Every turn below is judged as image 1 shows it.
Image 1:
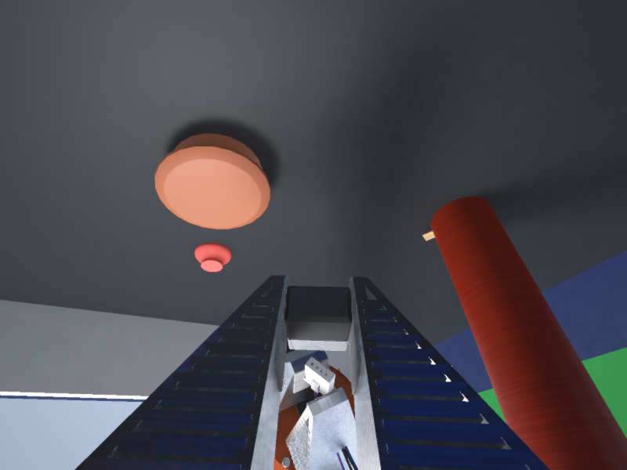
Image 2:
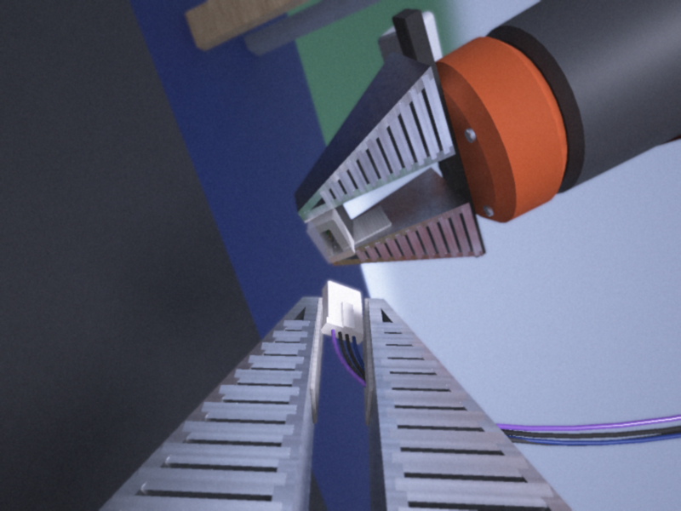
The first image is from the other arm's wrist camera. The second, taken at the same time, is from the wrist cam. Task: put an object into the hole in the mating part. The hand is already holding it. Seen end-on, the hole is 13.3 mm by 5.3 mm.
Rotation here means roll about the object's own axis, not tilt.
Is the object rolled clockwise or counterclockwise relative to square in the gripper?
Counterclockwise
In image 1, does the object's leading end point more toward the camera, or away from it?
Toward
